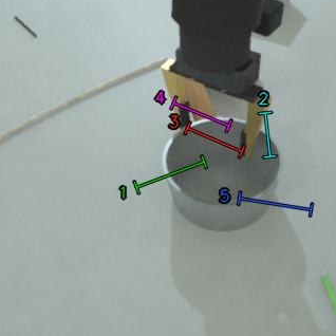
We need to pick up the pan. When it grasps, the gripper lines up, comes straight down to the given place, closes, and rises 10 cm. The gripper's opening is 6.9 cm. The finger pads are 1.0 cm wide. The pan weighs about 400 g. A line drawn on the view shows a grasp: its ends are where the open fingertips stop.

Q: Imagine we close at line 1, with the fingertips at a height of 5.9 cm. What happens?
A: The fingers miss it, and close on air.
